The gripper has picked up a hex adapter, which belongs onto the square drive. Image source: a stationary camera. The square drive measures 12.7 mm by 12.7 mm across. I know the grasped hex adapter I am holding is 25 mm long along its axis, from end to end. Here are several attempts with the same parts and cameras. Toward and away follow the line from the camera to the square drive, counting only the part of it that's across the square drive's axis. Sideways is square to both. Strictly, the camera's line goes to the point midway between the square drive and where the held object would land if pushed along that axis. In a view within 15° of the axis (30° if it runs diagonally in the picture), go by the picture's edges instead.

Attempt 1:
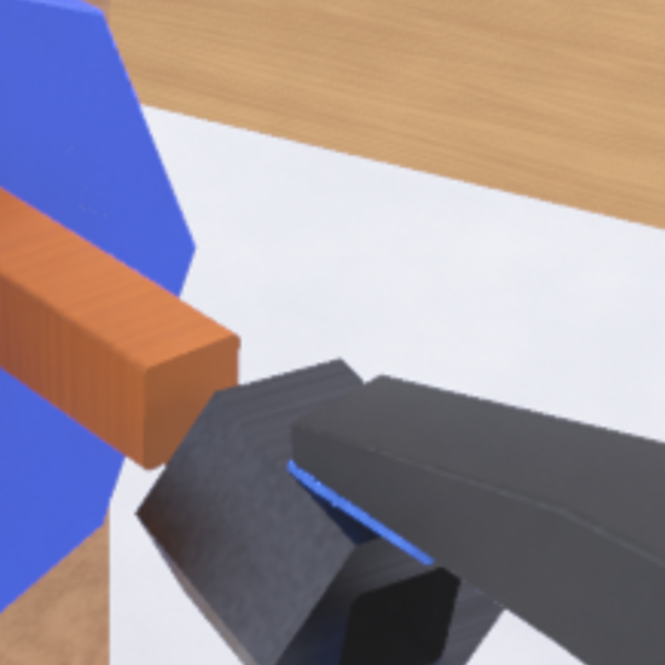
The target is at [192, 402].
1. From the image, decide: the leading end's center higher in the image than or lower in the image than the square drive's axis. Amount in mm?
2 mm lower
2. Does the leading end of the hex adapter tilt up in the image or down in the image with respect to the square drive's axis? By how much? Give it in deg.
11° up
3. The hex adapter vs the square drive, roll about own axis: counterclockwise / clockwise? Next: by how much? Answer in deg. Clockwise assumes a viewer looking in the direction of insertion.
2° clockwise
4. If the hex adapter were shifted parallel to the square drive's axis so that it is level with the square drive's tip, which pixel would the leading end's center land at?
[186, 424]

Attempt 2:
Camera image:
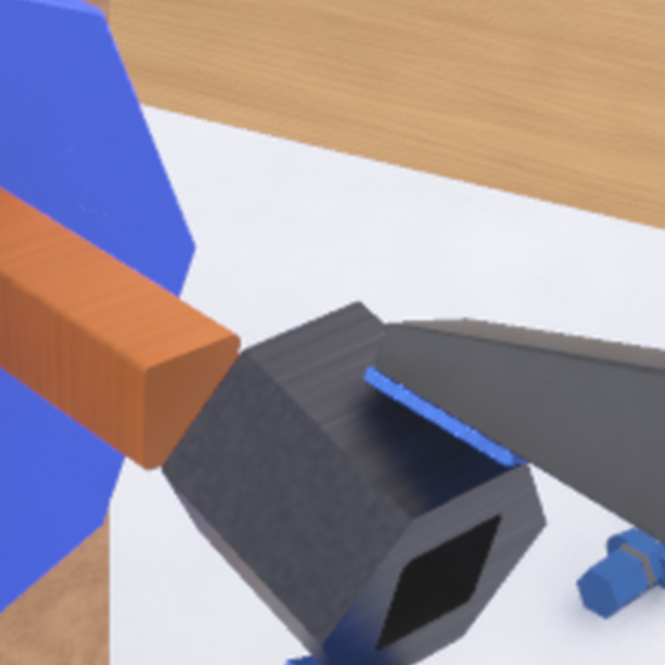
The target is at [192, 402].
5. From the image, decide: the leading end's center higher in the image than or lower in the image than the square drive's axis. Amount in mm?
4 mm higher
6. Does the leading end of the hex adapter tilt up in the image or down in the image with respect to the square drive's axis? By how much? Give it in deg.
11° up
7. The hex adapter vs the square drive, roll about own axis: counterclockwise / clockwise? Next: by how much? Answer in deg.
2° counterclockwise
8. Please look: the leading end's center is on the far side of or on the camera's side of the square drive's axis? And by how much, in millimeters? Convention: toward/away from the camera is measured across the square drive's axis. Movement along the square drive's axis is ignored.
3 mm to the camera's side
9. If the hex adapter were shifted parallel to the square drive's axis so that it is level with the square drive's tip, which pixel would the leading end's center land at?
[193, 361]

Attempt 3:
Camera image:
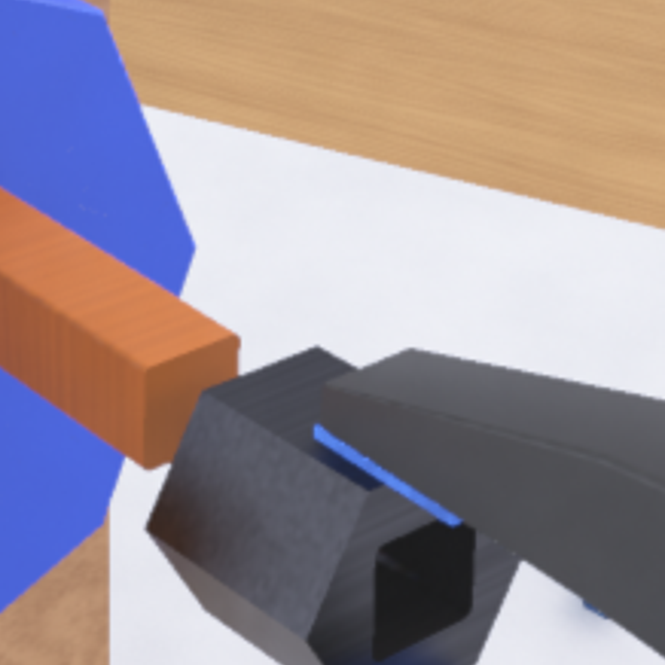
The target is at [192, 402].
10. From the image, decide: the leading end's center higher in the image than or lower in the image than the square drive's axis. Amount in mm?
3 mm lower
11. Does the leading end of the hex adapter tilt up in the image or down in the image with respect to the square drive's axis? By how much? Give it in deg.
1° down
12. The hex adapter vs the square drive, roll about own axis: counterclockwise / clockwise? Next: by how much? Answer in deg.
0°
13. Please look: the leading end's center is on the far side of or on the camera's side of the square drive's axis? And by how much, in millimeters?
2 mm to the far side
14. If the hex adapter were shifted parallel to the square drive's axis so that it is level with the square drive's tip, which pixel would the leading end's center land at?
[191, 431]

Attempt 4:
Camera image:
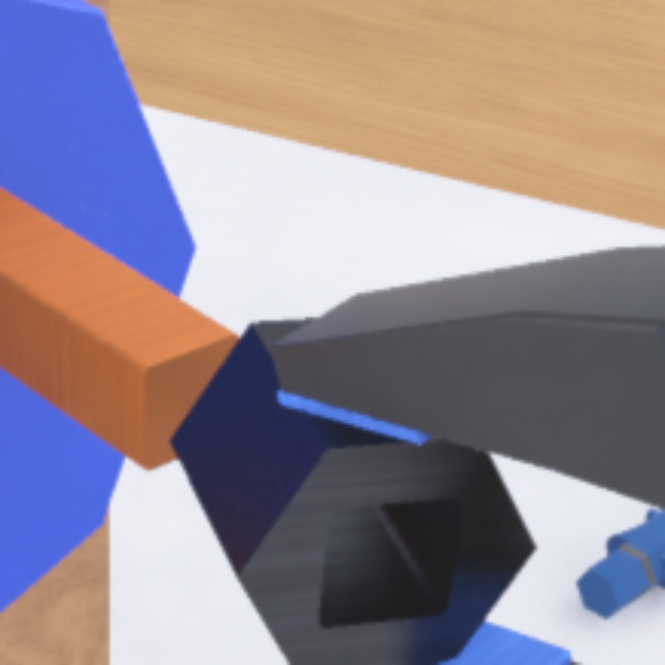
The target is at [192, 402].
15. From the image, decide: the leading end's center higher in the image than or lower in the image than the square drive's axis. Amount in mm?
4 mm higher
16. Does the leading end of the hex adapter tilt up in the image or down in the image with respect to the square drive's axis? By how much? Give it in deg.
15° up
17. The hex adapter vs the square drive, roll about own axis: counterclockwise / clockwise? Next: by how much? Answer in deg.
4° clockwise
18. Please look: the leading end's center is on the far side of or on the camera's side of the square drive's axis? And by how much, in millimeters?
2 mm to the far side
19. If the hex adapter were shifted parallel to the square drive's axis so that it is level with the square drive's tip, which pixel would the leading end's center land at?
[224, 373]

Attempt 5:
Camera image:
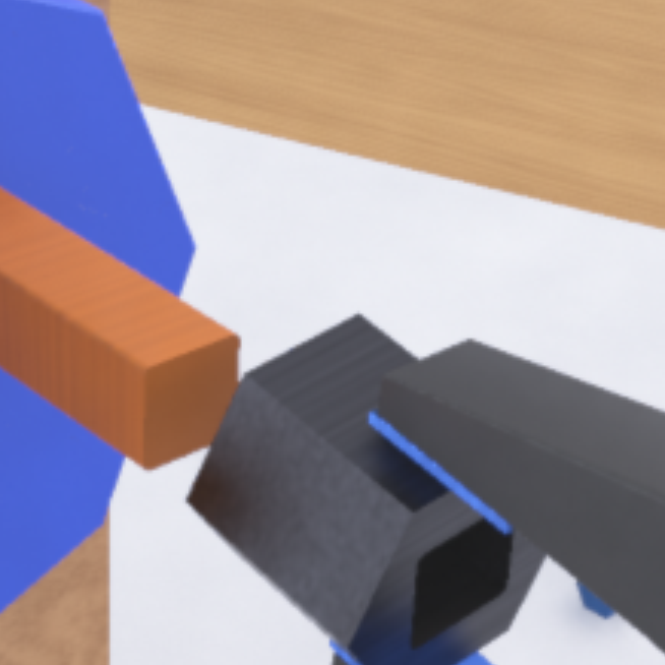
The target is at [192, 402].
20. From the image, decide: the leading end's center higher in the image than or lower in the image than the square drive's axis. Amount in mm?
3 mm higher
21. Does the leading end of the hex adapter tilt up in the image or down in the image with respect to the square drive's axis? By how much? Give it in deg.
6° up
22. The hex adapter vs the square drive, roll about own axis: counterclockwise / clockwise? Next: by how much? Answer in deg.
8° counterclockwise
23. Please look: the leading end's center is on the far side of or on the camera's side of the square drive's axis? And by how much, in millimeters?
3 mm to the far side
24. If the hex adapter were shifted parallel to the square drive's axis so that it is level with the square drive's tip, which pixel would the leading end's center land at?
[226, 389]

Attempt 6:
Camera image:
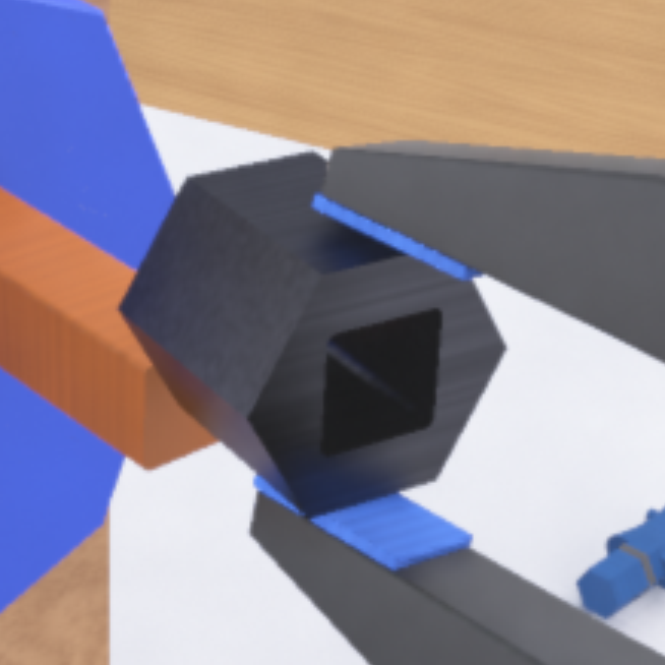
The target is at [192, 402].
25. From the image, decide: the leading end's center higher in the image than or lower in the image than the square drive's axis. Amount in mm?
14 mm higher
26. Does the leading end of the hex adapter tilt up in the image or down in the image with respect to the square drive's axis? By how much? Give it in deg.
5° up
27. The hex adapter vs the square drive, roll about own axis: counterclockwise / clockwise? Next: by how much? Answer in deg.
2° clockwise
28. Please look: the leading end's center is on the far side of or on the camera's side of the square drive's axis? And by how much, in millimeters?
7 mm to the camera's side
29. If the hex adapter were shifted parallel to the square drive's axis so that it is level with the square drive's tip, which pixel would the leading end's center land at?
[223, 264]

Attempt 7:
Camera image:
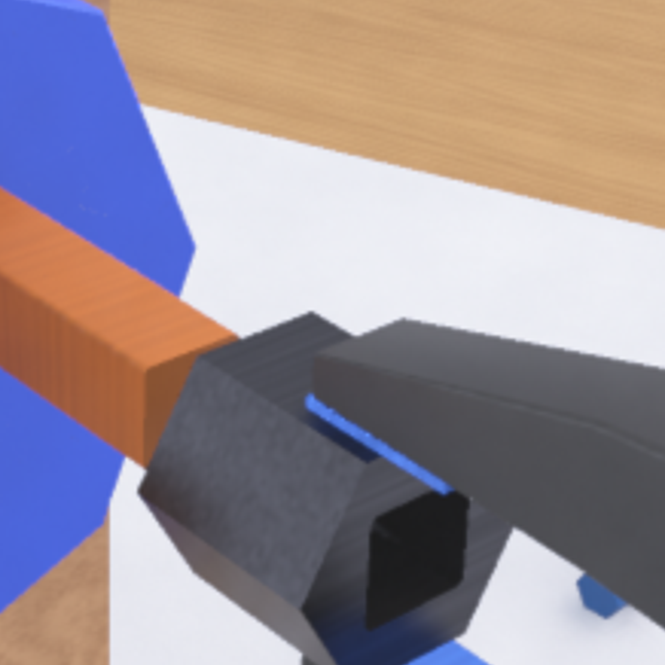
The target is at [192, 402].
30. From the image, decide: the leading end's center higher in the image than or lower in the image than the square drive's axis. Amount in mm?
0 mm
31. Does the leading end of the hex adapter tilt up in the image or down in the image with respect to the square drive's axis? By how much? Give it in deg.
0°
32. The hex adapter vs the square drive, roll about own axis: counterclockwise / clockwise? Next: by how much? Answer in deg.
0°
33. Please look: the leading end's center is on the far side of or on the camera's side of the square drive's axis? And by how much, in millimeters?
0 mm
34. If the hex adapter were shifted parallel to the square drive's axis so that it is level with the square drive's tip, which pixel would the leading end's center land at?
[192, 402]

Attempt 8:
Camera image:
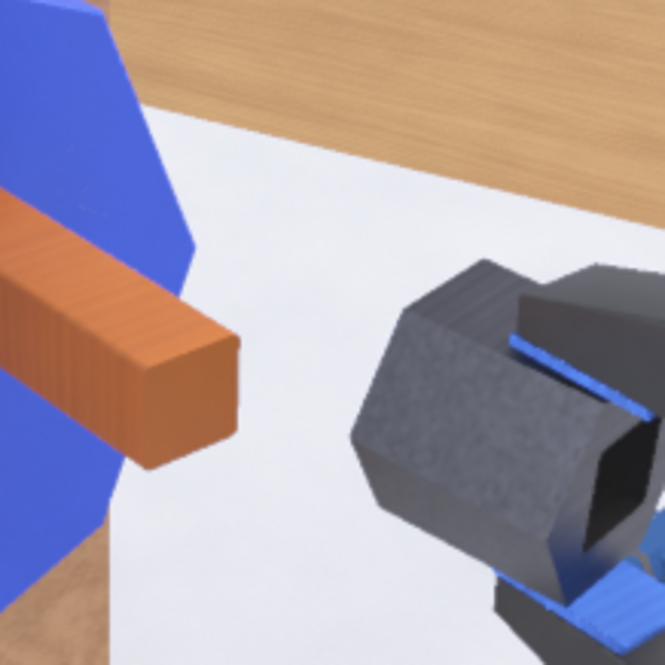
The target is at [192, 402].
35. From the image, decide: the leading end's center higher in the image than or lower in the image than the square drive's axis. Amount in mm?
15 mm higher
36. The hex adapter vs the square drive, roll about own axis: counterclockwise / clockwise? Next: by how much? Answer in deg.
0°
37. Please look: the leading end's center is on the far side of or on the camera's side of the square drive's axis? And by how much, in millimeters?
20 mm to the far side
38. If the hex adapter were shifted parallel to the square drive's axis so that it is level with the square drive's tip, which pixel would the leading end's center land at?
[370, 347]
